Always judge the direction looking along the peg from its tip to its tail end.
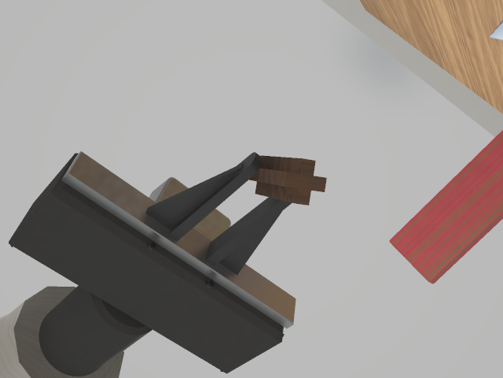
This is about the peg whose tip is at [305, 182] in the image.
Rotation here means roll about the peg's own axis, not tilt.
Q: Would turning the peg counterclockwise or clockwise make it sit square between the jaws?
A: clockwise
